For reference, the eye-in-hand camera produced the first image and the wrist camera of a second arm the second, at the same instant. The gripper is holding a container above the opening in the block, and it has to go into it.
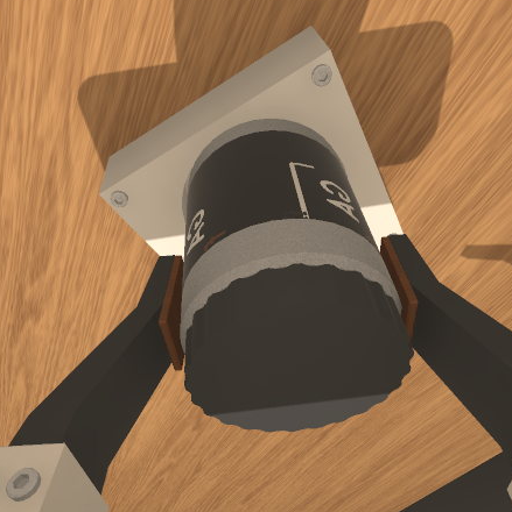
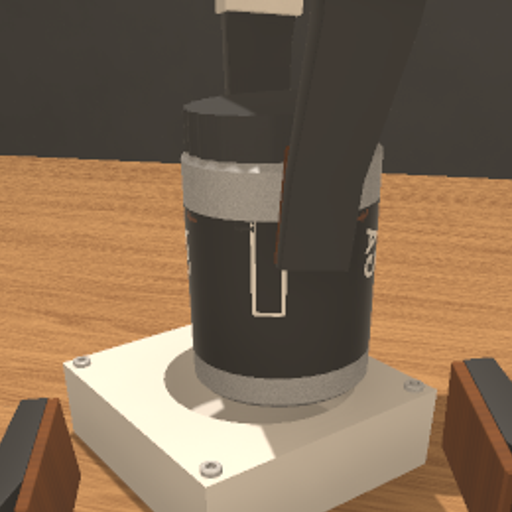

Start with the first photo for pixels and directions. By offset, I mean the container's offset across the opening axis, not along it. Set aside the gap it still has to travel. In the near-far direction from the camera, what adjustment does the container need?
Move it farther from the camera.
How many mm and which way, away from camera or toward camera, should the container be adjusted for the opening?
7.5 mm away from the camera.
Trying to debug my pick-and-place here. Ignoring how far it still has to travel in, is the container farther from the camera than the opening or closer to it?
Closer
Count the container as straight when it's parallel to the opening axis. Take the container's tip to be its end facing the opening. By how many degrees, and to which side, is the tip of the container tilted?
2° to the right
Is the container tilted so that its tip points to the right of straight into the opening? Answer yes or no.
yes
